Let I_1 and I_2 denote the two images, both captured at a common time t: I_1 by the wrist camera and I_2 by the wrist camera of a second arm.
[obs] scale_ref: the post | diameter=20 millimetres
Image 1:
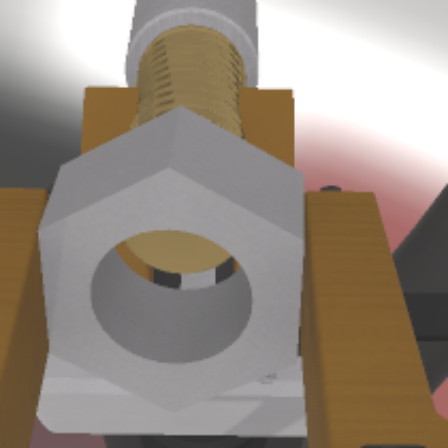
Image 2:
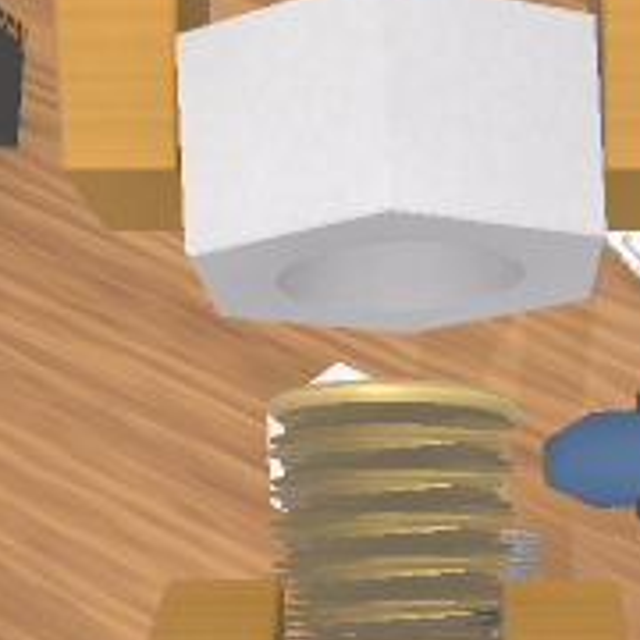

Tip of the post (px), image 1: (182, 223)
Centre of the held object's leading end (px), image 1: (182, 228)
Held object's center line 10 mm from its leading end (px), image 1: (176, 268)
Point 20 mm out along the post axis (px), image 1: (177, 305)
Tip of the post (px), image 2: (392, 399)
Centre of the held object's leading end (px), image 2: (400, 279)
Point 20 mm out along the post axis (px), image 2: (392, 141)
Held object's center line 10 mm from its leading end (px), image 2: (394, 156)
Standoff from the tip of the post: 11 mm
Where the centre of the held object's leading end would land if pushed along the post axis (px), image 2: (400, 412)
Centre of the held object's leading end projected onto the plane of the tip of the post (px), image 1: (185, 187)
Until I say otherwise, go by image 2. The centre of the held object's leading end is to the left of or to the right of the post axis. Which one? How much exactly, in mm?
1 mm right
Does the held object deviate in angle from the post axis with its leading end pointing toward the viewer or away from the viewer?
Toward
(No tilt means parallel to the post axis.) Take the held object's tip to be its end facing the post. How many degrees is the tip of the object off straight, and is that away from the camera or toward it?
2.4°, toward the camera
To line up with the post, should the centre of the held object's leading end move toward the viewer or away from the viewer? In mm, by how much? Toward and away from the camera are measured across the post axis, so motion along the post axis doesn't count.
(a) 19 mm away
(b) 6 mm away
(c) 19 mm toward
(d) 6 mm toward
d
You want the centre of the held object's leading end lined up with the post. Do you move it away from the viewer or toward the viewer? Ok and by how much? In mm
6 mm toward
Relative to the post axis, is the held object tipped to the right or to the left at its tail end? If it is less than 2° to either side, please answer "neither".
Left
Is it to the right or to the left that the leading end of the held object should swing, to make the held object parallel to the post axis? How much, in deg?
2.7° left
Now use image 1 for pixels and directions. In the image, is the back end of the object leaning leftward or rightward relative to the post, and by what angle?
Leftward, 2.9°
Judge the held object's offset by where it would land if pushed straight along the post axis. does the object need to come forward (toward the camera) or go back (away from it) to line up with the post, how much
back, 6 mm
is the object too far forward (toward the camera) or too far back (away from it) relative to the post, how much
too far forward, 6 mm
